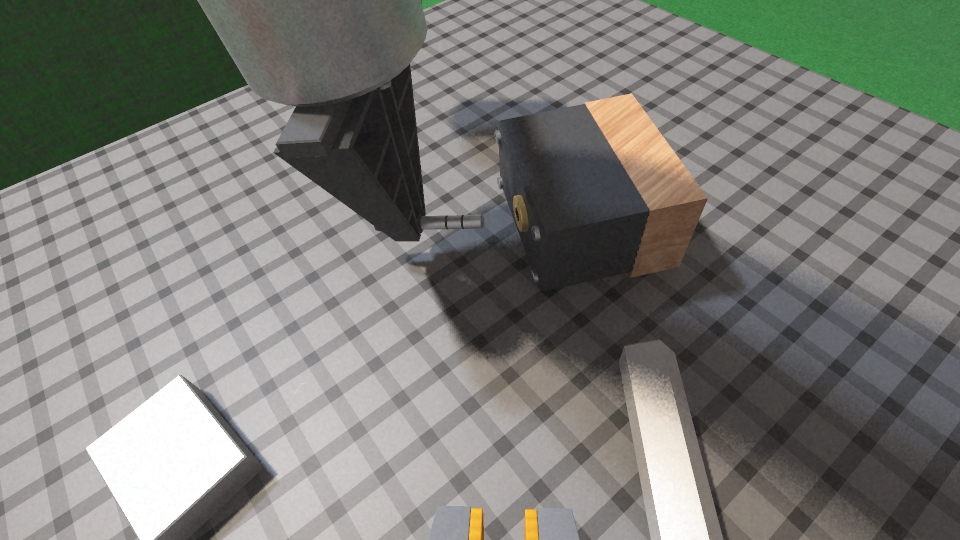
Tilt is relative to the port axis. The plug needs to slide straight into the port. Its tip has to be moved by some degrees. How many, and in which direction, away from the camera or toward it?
17 degrees, away from the camera.
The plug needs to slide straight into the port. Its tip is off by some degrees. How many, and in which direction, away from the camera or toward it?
17 degrees, toward the camera.
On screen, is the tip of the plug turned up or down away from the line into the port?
down
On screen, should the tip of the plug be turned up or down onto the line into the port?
up
